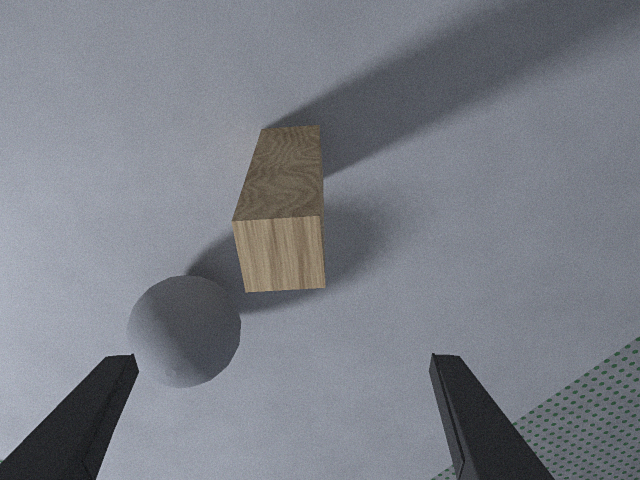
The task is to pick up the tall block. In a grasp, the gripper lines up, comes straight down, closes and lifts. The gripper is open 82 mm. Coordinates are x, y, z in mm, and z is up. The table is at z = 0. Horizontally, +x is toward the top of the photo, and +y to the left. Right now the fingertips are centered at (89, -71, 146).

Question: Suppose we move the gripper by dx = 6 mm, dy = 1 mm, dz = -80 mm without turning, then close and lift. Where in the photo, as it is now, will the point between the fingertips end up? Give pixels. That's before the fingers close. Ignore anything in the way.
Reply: (293, 207)

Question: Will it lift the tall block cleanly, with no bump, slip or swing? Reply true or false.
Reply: true
